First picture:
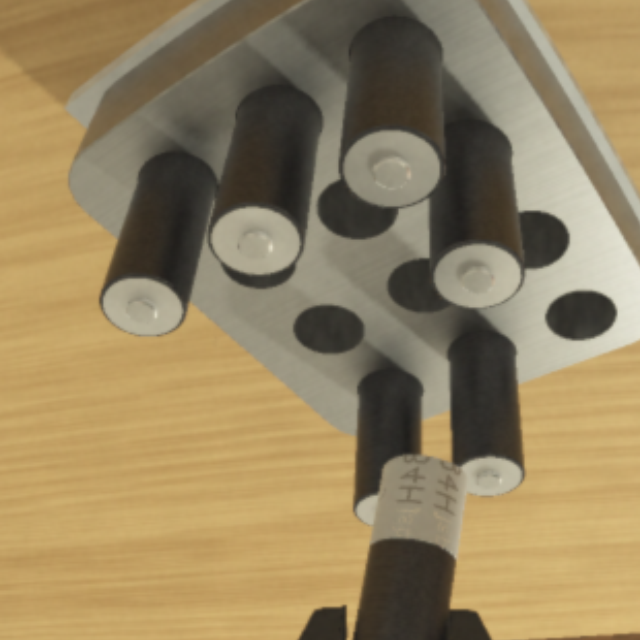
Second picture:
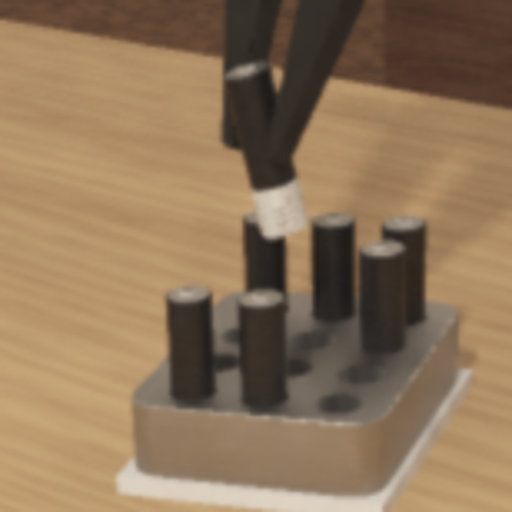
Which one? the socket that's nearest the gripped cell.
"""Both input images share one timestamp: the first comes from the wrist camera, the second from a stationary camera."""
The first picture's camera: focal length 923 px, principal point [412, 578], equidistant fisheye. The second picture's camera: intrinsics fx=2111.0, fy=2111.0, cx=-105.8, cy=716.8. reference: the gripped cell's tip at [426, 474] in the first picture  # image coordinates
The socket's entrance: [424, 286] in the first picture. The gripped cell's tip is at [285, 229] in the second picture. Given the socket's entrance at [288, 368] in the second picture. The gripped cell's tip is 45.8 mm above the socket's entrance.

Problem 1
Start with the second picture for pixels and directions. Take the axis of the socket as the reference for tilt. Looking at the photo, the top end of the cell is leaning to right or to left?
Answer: left
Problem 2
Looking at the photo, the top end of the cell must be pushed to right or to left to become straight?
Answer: right
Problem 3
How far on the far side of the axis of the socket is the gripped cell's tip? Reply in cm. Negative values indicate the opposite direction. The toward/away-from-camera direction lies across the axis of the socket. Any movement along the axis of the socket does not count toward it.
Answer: 0.00
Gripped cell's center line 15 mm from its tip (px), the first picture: [412, 556]
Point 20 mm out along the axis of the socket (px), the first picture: [425, 360]
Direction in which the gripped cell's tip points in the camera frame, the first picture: [0.15, -0.93, 0.35]
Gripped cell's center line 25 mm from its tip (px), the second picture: [266, 150]
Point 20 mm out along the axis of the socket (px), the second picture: [287, 308]
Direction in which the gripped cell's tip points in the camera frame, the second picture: [0.31, 0.84, 0.45]
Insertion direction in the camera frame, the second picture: [0.12, 0.85, 0.52]
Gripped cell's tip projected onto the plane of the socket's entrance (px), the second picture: [288, 368]
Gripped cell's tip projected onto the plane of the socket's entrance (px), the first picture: [424, 286]
